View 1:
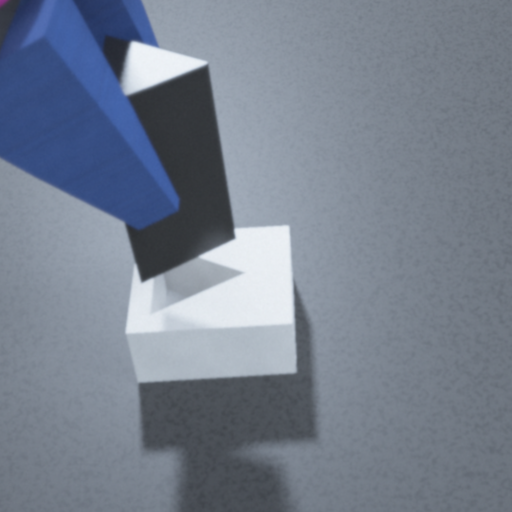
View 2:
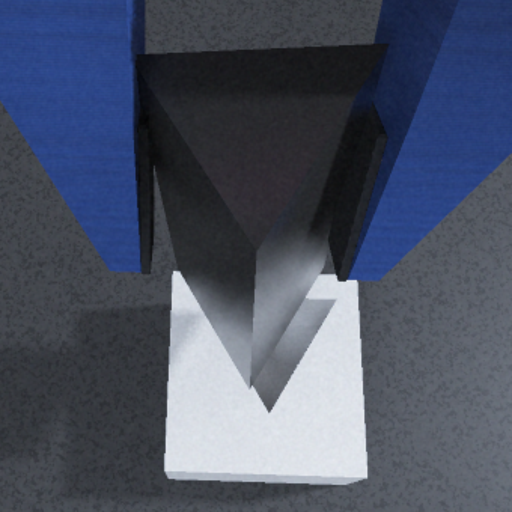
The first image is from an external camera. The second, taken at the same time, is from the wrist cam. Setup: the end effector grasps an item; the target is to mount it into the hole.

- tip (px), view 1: [175, 243]
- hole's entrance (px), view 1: [184, 276]
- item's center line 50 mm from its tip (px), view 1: [146, 117]
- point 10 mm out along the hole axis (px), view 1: [180, 253]
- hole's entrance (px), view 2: [268, 335]
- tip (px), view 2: [249, 307]
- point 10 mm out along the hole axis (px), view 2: [273, 322]
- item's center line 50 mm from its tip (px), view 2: [253, 185]
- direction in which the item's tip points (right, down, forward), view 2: [0.09, 0.31, 0.95]
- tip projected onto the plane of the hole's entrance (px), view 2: [243, 334]
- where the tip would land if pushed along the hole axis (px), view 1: [183, 289]

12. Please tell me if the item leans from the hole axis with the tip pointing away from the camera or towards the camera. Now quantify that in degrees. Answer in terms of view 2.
away, 0.1°

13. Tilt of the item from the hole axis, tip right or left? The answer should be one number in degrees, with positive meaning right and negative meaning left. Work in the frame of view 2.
4.2

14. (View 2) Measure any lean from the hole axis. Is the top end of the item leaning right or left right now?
Left
